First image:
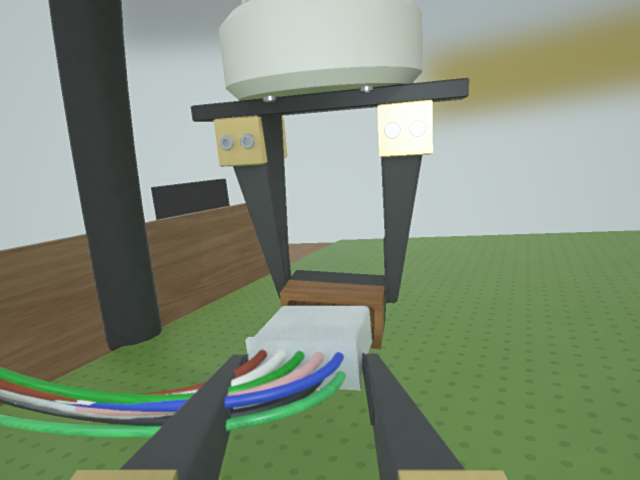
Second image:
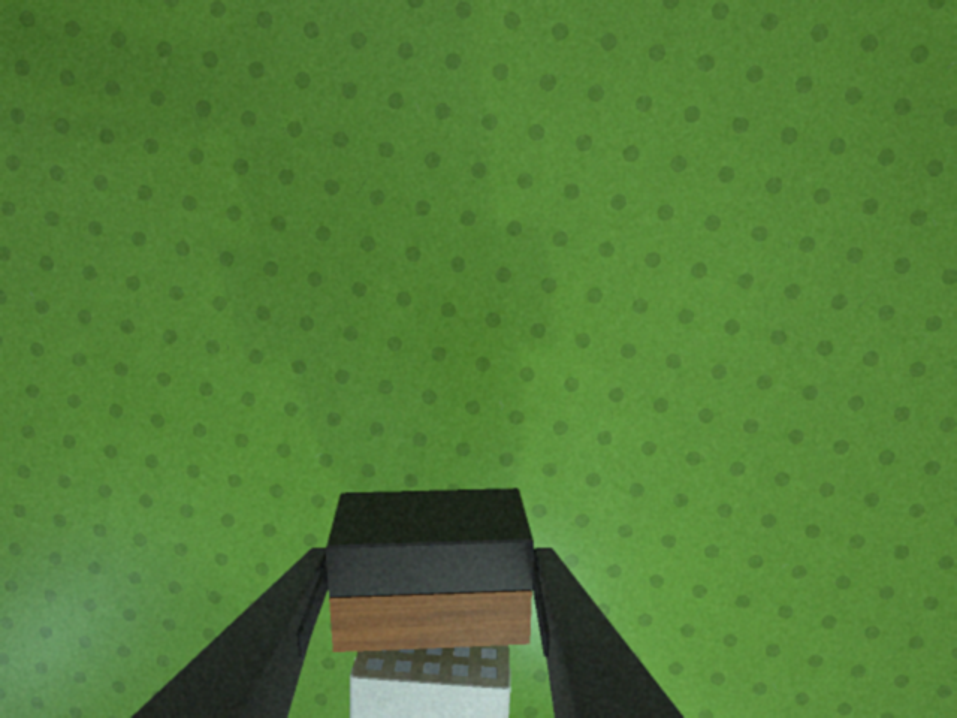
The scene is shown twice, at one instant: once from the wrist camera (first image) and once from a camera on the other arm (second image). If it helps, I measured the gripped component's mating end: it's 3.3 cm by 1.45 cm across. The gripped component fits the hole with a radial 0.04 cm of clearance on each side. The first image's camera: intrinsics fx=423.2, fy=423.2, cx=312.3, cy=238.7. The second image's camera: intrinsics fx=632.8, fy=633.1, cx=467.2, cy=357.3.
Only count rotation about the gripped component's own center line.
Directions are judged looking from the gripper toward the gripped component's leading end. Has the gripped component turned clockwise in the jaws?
no
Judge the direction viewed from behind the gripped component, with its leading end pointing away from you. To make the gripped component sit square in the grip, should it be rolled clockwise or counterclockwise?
clockwise
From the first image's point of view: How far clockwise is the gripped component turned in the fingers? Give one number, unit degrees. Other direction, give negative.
-5
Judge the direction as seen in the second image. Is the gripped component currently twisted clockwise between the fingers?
yes
